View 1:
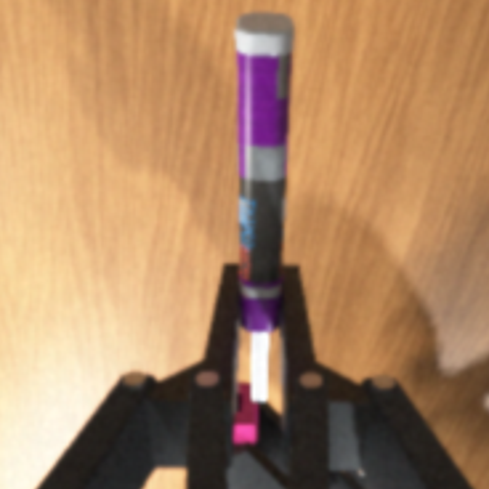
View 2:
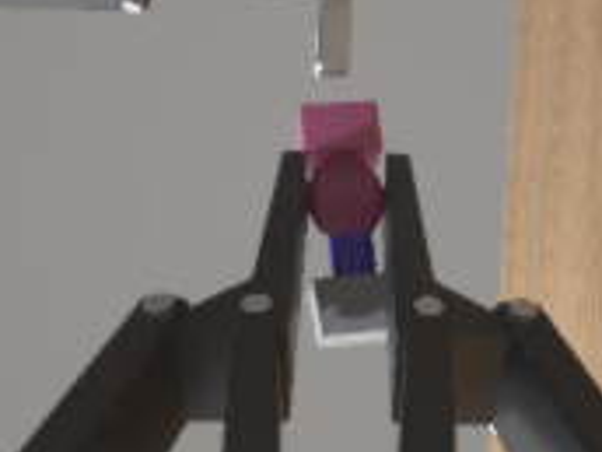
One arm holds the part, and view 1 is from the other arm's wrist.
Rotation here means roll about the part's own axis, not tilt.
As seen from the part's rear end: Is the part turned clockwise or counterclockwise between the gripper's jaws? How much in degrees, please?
clockwise, 5°

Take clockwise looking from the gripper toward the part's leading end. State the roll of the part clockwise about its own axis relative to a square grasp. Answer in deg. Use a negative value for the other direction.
+5

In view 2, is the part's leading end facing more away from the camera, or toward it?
away
